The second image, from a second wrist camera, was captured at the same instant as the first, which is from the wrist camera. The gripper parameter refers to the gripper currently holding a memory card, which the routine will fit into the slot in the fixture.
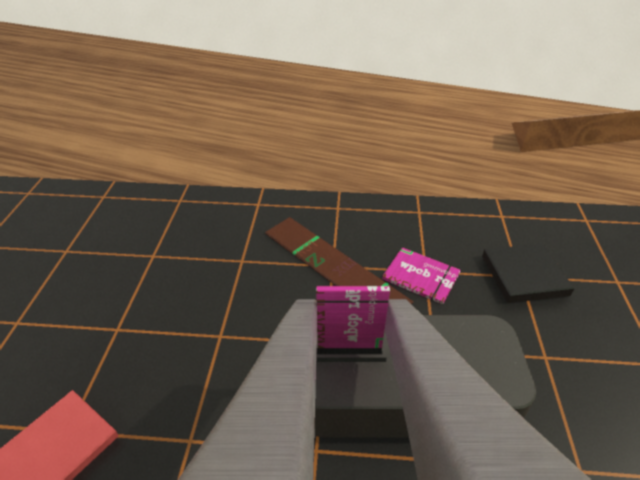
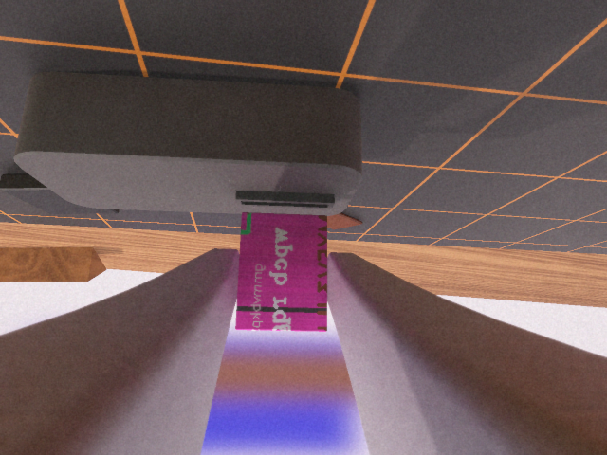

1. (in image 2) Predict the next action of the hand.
It's lined up and straight, so push it straight in.
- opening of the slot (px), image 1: [349, 351]
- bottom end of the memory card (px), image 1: [349, 345]
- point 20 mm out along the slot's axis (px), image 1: [351, 317]
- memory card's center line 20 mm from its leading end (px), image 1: [351, 311]
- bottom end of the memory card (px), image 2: [284, 214]
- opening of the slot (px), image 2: [285, 204]
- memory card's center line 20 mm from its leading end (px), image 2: [282, 285]
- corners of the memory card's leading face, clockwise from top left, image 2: [241, 212], [327, 215], [326, 217], [242, 214]
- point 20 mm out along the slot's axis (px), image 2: [283, 274]
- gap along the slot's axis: 3 mm
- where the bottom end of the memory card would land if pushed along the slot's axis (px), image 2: [284, 204]
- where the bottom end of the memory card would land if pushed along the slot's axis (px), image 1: [349, 350]
